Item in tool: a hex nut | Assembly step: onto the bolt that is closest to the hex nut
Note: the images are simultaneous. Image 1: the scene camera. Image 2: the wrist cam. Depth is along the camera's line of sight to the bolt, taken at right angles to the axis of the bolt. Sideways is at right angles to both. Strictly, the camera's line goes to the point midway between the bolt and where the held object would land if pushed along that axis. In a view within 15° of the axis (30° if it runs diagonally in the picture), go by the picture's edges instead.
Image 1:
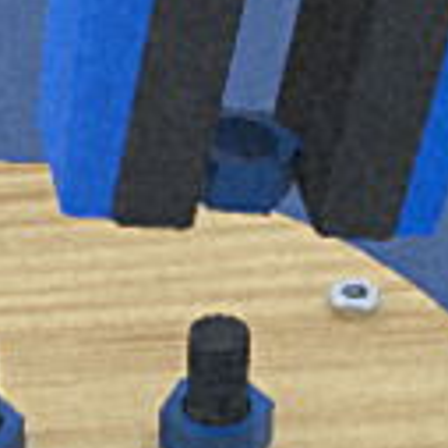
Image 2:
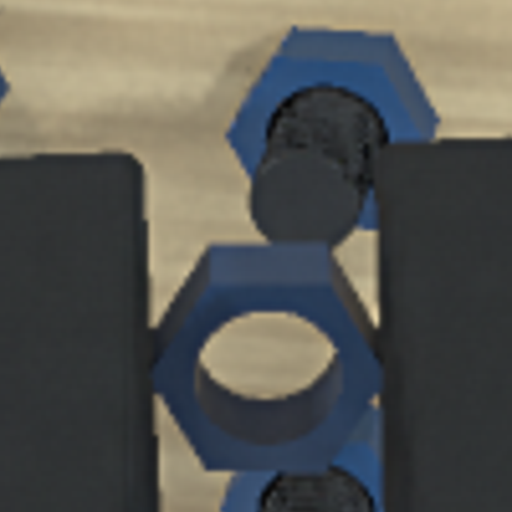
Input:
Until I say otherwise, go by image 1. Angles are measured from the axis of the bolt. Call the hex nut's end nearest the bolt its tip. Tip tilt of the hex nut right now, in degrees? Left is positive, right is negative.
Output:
+10°
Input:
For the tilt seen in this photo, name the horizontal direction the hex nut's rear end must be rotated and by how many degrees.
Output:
Left, 10°
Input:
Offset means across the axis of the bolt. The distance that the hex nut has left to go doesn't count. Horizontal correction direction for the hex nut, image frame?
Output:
left
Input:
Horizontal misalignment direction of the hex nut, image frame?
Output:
right
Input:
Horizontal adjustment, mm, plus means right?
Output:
-0.6 mm
